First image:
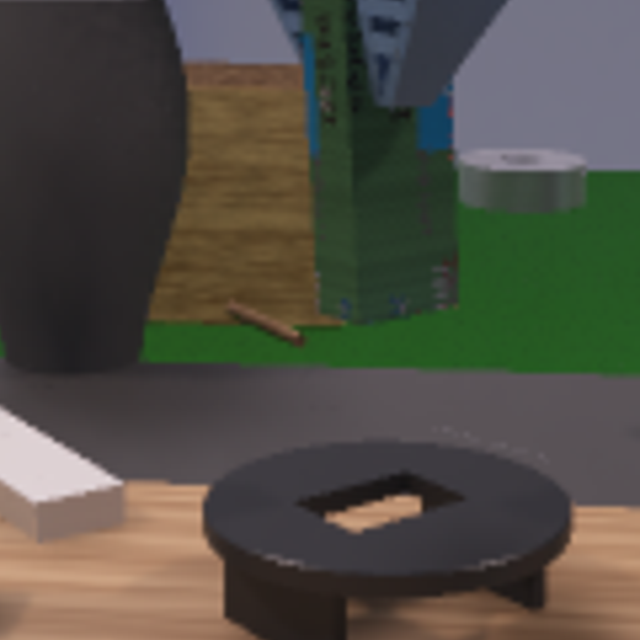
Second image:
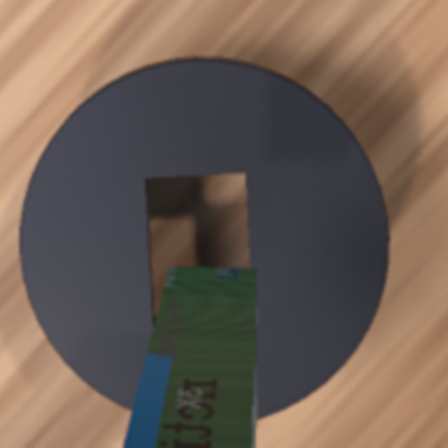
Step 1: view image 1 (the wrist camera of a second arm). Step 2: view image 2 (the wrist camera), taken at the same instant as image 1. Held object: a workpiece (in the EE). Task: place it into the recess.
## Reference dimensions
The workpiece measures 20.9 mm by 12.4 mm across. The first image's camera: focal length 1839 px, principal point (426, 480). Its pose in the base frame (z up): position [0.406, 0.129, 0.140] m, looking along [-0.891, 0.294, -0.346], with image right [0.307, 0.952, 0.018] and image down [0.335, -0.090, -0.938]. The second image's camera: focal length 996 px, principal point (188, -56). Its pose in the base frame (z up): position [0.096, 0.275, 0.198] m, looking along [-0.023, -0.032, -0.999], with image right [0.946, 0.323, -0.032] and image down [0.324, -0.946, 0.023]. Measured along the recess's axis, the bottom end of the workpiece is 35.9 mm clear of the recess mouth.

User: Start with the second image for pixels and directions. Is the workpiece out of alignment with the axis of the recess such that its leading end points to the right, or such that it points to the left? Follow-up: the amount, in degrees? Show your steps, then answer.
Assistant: Leading end at (213, 338)
20 mm back along its center line: (204, 412)
If it were straight, that would be at (212, 407)
The difference has a component of 7.4 px to the left
At about 8.21 px/mm, that's 7.4 / 8.21 = 0.9 mm
Its rear end leans asin(0.9 / 20) = 3° that way, so its leading end points to the right
Final answer: 3° right

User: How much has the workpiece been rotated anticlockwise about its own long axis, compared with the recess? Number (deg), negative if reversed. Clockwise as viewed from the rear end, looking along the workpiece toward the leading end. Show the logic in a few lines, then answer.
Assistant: Across its leading end, its midline runs from (169, 337) to (256, 340)
Matched to the recess, that would run from (170, 339) to (256, 337)
So it's rolled about 3° clockwise
Final answer: -3
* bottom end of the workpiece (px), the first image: (389, 310)
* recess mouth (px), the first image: (381, 500)
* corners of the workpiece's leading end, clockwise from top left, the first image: (318, 314), (416, 293), (459, 305), (359, 327)
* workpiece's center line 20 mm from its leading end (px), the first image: (383, 193)
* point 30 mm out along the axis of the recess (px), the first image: (383, 338)
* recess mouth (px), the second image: (199, 249)
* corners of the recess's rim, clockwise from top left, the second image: (144, 177), (245, 173), (253, 320), (152, 325)
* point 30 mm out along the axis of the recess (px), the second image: (194, 316)
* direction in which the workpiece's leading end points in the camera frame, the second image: [0.08, -0.06, 1.00]
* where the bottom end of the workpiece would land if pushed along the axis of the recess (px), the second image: (214, 254)
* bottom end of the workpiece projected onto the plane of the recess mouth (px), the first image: (386, 505)

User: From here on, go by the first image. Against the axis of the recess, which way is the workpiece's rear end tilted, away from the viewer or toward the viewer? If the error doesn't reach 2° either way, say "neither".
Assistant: neither
